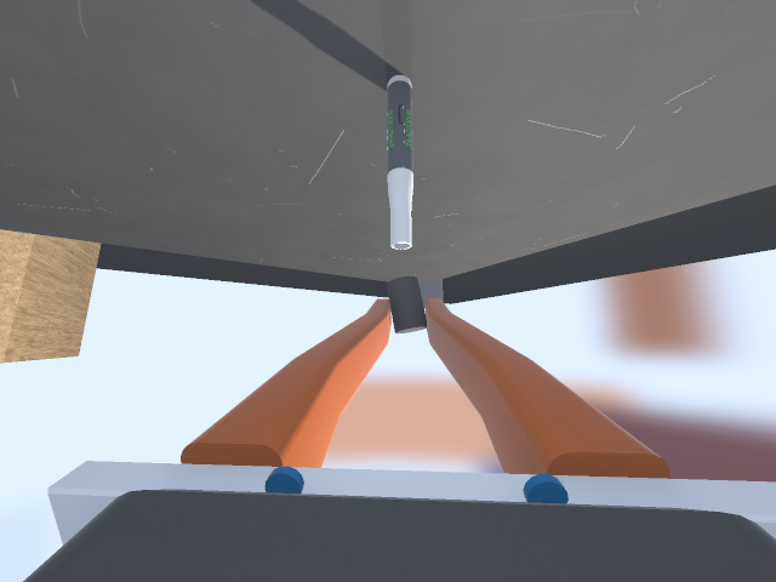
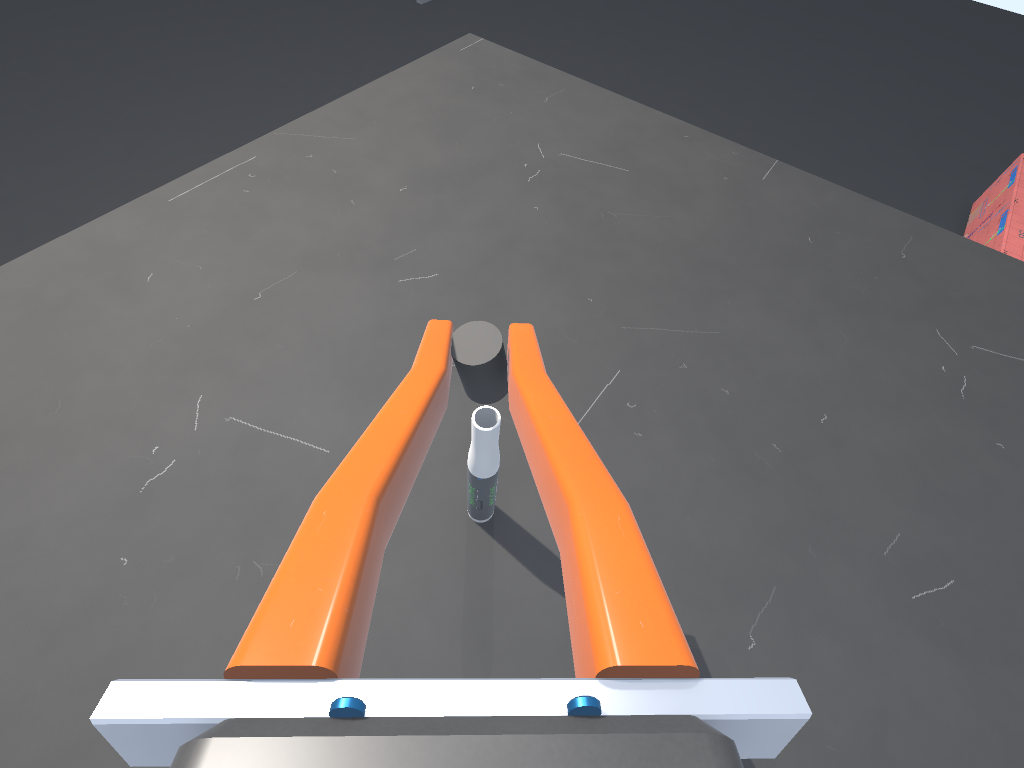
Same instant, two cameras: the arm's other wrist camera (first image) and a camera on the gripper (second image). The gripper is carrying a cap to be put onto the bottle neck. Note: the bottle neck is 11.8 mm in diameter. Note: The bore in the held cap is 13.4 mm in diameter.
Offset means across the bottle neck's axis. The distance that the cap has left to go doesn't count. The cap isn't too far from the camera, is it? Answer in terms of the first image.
Yes, it is.
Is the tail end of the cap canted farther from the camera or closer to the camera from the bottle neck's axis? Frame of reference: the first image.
Closer
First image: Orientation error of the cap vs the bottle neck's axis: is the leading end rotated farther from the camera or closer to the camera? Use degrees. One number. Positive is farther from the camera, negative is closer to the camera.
+4
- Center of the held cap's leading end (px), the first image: (402, 281)
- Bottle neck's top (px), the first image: (401, 246)
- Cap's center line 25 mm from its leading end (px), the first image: (410, 326)
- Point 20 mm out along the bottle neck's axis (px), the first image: (401, 281)
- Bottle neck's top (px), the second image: (486, 417)
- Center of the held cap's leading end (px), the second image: (487, 383)
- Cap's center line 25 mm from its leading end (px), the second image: (476, 346)
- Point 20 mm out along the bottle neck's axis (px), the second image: (488, 390)
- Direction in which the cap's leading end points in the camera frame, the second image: [0.10, 0.50, 0.86]
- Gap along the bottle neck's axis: 0.0197 m
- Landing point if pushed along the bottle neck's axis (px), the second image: (485, 410)
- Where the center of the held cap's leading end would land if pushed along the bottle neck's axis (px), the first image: (401, 248)
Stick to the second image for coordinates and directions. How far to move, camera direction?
3.3 mm toward the camera.
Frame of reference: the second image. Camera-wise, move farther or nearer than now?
Nearer
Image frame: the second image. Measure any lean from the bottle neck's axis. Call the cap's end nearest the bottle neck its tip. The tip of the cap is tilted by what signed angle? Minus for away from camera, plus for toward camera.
-4°
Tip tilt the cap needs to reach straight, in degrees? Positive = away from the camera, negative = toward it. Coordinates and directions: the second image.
-4°
